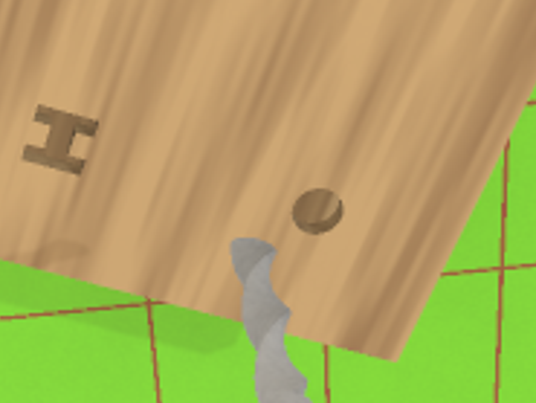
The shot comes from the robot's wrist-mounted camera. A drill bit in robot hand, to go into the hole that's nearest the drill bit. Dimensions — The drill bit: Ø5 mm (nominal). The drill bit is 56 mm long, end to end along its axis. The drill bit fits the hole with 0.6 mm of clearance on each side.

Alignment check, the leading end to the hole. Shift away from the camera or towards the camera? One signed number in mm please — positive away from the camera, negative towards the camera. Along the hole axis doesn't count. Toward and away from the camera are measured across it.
6
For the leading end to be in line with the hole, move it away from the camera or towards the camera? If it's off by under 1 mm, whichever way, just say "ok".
away
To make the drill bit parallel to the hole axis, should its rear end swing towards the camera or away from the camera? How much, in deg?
0°
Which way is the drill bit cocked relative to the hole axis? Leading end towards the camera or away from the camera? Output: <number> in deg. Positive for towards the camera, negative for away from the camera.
0
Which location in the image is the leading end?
(252, 247)
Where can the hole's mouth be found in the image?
(317, 211)
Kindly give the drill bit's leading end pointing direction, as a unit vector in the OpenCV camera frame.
[0.00, -0.52, 0.85]
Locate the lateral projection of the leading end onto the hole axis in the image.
(336, 273)
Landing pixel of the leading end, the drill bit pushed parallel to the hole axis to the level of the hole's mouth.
(239, 186)
